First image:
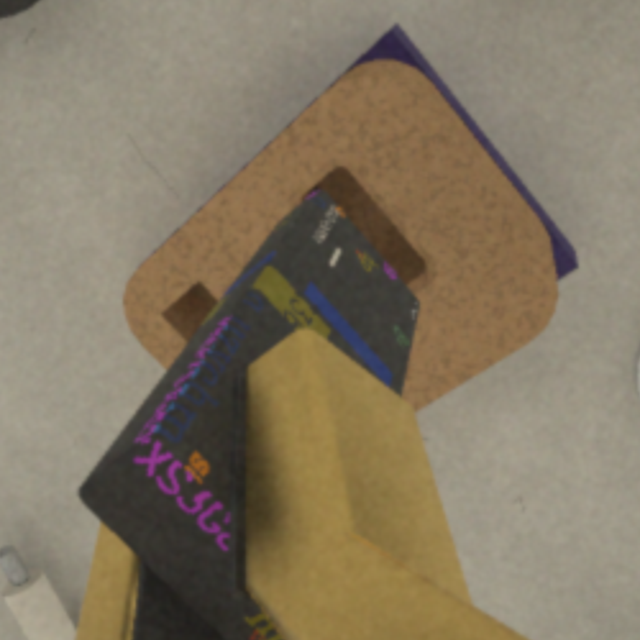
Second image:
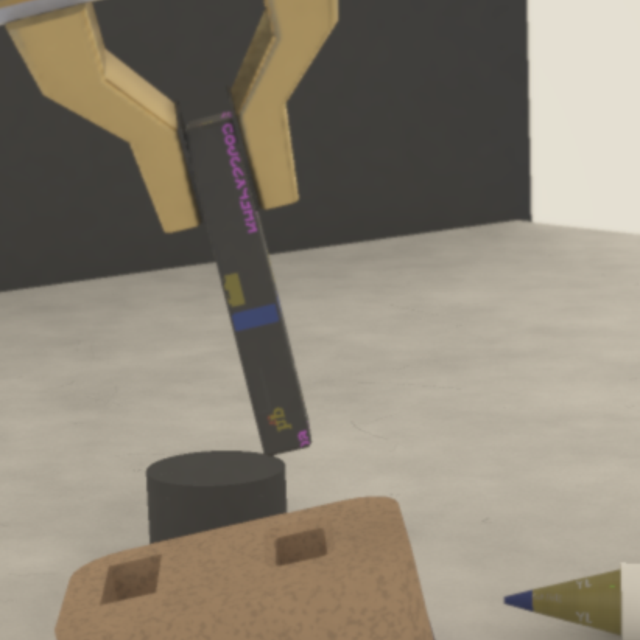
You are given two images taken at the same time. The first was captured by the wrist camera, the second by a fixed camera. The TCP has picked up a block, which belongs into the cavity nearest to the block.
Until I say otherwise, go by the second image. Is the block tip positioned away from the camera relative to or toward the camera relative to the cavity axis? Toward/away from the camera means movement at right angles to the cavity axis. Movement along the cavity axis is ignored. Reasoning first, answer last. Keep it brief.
The second image: tip at [287, 439], cavity at [298, 540]
The first image: tip at [348, 265], cavity at [361, 237]
Let g be the gap along the axis, d the offset away from the second image's camera, and s the offset to the right in the second image
s ≈ 3.0 mm
In the second image it looks 21.9 mm out along the axis: 0.96 g + 0.29 d = 21.9
In the first image it looks -0.2 mm across the axis (right is positive): -0.91 d + 0.42 s = -0.2
Solving: g = 22.3 mm, d = 1.6 mm
So: Away
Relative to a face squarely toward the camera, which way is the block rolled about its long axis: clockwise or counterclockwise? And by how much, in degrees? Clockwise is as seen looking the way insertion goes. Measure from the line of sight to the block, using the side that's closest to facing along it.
Clockwise, 2°
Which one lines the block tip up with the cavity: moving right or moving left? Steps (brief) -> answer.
Tip at [287, 439], cavity at [298, 540]
Gap along the axis ≈ 22.4 mm
Pushed straight in, it lands at [311, 535]
Its miss has a component of 13.7 px right
Scale that way ≈ 4.58 px/mm
Offset = 13.7 / 4.58 = 3.0 mm
So: Left
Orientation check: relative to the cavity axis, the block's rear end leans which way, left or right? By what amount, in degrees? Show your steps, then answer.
Tip at [287, 439]
50 mm back along its center line: [232, 217]
If it were straight, that would be at [232, 217]
The difference has a component of 0.0 px right
At about 4.69 px/mm, that's 0.0 / 4.69 = 0.0 mm
Its rear end leans asin(0.0 / 50) = 0° that way
So: 0°
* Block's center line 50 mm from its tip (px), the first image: [273, 434]
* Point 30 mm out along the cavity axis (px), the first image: [333, 302]
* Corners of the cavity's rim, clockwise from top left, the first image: [293, 204], [339, 164], [429, 271], [382, 305]
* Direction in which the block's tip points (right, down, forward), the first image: [0.26, -0.49, 0.84]
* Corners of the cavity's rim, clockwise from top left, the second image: [272, 529], [321, 518], [326, 552], [274, 564]
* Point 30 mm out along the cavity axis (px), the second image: [266, 410]
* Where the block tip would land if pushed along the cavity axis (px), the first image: [368, 221]
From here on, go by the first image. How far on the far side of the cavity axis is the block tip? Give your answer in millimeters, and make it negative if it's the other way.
-3.4
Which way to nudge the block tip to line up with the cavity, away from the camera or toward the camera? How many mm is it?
Away, 3.4 mm
